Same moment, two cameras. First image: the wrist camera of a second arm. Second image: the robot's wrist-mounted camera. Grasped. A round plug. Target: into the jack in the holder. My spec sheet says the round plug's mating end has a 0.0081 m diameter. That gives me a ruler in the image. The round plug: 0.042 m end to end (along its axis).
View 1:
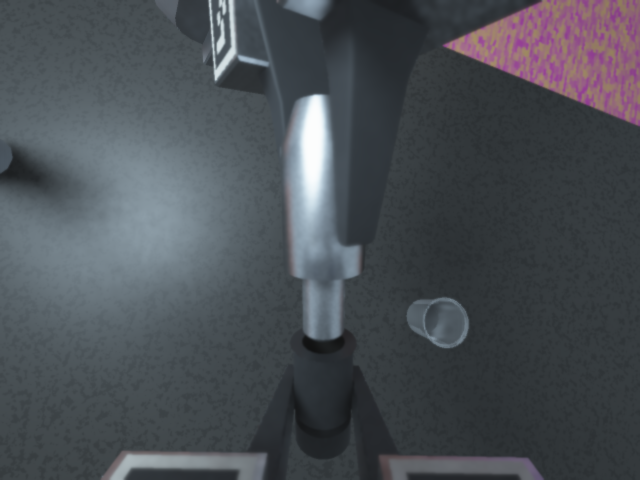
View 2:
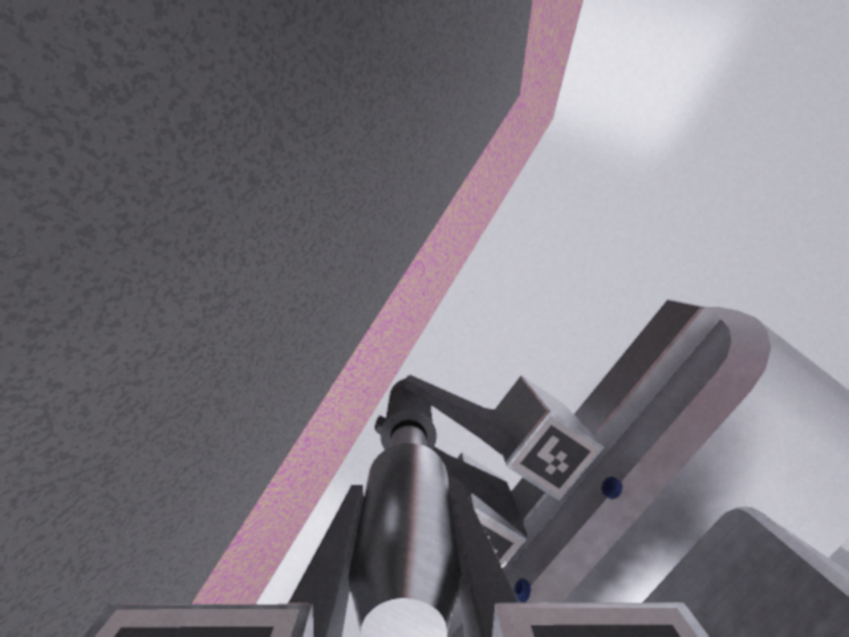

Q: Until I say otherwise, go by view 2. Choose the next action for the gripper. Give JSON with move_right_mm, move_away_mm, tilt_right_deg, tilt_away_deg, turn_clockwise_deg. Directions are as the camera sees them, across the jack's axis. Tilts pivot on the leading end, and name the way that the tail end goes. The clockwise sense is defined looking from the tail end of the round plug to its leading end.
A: {"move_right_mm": 0.0, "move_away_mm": 0.0, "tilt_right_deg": 0, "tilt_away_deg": 0, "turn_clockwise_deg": 0}
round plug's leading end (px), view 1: [323, 333]
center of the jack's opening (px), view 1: [323, 341]
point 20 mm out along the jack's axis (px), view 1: [323, 243]
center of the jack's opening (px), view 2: [408, 436]
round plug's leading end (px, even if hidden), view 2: [408, 440]
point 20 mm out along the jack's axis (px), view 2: [407, 494]
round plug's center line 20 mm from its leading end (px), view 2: [407, 501]
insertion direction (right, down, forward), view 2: [-0.03, -0.20, 0.98]
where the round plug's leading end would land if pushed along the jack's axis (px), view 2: [408, 436]
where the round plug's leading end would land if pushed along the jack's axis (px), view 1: [323, 341]

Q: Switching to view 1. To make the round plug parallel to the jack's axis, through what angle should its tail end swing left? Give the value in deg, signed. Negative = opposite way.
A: 0
